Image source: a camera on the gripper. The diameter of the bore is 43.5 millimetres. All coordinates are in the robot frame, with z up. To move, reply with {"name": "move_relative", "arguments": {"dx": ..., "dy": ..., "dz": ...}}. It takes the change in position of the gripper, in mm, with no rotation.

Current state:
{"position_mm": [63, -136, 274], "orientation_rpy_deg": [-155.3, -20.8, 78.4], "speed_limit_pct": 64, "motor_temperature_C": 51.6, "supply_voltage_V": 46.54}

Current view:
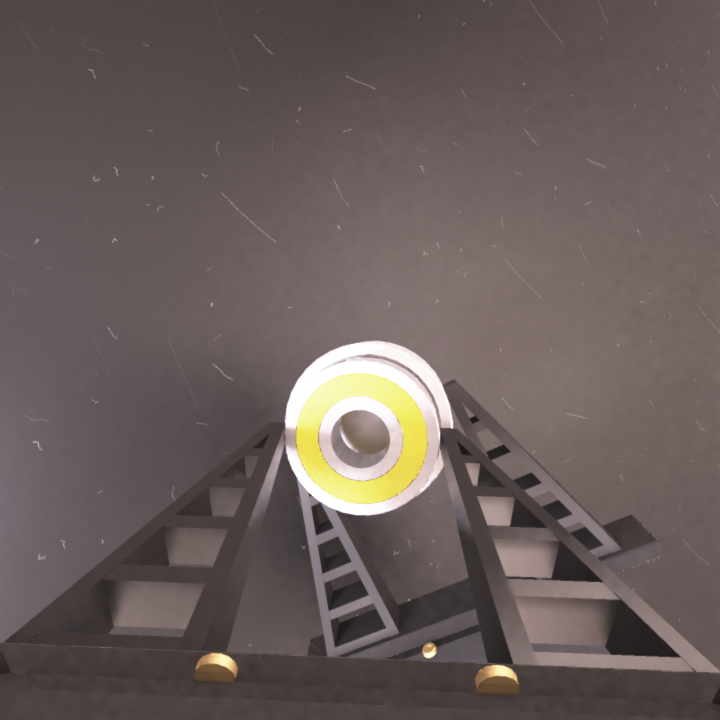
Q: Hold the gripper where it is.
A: {"name": "move_relative", "arguments": {"dx": 0, "dy": 0, "dz": 0}}

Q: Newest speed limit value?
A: 64%
